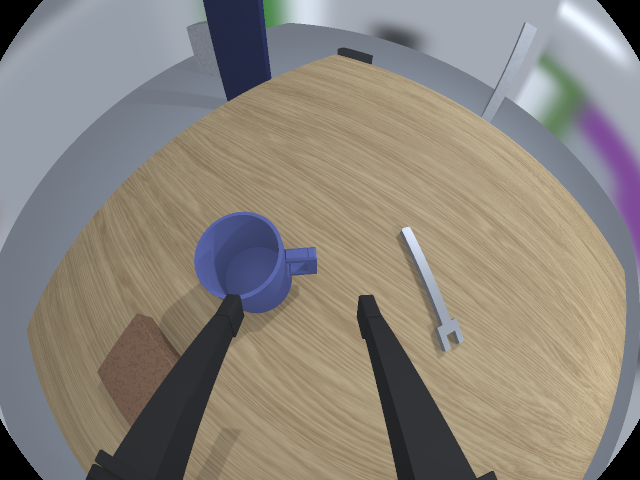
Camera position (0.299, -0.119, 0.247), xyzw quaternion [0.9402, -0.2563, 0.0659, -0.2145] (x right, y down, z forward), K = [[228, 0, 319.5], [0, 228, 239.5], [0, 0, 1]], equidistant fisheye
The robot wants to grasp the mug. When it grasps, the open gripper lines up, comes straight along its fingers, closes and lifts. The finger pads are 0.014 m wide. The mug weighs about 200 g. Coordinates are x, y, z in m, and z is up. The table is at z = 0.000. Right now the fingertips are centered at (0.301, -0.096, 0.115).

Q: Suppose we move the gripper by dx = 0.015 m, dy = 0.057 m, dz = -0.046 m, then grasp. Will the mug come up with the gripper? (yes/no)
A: yes

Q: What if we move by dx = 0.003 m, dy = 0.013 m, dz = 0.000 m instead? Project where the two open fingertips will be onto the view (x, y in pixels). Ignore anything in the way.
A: (238, 286) and (350, 286)

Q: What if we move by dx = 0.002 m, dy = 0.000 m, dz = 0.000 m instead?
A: (245, 304) and (360, 305)

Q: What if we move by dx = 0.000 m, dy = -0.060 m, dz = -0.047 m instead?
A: (298, 382) and (387, 377)

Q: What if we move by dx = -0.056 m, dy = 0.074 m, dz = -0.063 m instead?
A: (186, 274) and (249, 277)
